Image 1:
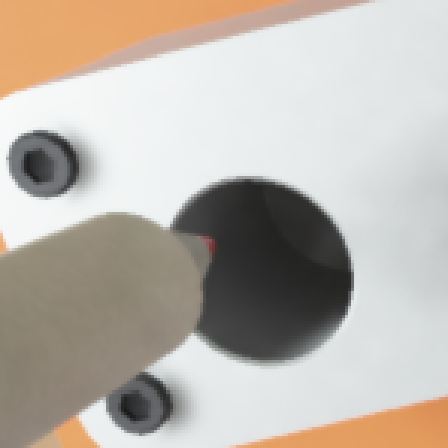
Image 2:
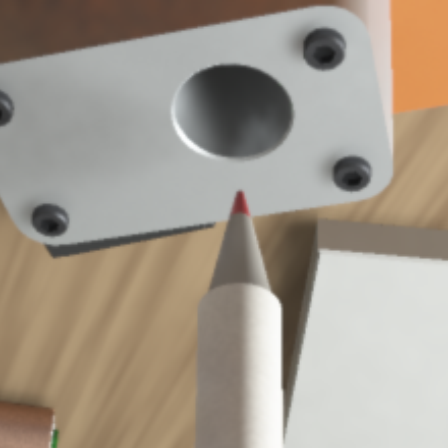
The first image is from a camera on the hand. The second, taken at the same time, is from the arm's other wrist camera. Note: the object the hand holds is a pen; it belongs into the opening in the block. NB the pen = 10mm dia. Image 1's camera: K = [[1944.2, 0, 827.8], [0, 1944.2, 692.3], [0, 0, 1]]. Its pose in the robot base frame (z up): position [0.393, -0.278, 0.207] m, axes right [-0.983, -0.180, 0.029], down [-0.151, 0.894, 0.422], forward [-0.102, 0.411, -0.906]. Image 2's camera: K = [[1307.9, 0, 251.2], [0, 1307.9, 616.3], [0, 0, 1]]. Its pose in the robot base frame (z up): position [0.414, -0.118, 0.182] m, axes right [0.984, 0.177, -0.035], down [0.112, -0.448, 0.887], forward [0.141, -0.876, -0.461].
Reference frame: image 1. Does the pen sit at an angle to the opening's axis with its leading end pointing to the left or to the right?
right
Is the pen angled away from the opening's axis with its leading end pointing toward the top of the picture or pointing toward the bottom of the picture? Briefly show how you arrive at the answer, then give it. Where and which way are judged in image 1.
Leading end at (208,245)
30 mm back along its center line: (61,322)
If it were straight, that would be at (81,349)
The difference has a component of 26.8 px toward the top of the picture
At about 16.26 px/mm, that's 26.8 / 16.26 = 1.6 mm
Its back end leans asin(1.6 / 30) = 3° that way, so its leading end points toward the bottom of the picture
Answer: down
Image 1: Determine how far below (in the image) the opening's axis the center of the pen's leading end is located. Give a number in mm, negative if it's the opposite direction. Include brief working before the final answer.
Leading end at (208,245), opening at (260,273)
Gap along the axis ≈ 9.2 mm
Pushed straight in, it lands at (238,220)
Its miss has a component of 53.3 px toward the top of the picture
Scale that way ≈ 12.6 px/mm
Offset = 53.3 / 12.6 = 4.2 mm
Answer: -4.2
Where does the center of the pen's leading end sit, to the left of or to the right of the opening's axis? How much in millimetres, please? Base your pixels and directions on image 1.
1.2 mm left
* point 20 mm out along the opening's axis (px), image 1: (194,336)
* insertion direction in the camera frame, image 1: [-0.03, -0.42, 0.91]
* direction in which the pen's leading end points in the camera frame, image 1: [0.00, -0.37, 0.93]
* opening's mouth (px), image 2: (232,114)
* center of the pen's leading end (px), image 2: (240,193)
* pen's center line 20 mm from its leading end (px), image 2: (239,323)
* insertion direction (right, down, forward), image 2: [0.03, -0.89, 0.46]
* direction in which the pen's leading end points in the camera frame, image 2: [0.00, -0.91, 0.41]
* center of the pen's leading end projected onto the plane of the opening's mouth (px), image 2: (242,141)
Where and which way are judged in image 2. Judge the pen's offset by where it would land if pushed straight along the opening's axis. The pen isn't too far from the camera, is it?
Yes, it is.
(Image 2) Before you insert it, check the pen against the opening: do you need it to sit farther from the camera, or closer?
Closer
